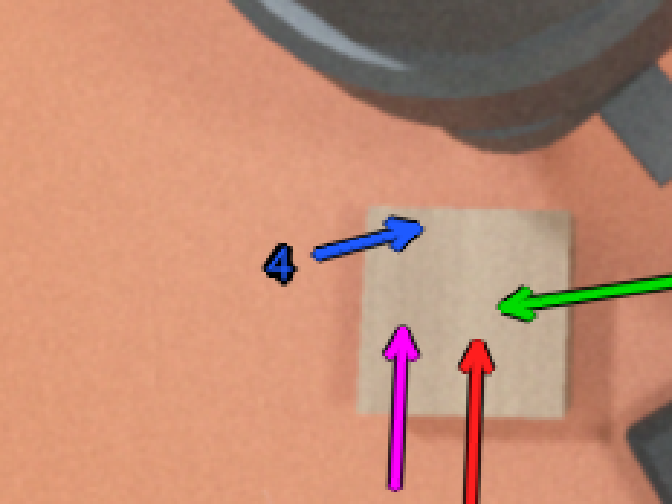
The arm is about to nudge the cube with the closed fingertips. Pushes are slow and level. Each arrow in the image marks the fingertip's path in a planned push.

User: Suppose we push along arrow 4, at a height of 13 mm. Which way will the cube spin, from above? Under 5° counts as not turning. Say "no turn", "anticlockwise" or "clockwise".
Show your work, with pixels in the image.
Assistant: The push goes from (317, 254) to (415, 228).
In the image, it goes mostly right.
The center of mass is at (474, 310).
The push's line passes above the center of mass.
Pushing right, above the center of mass, turns it clockwise.
Answer: clockwise
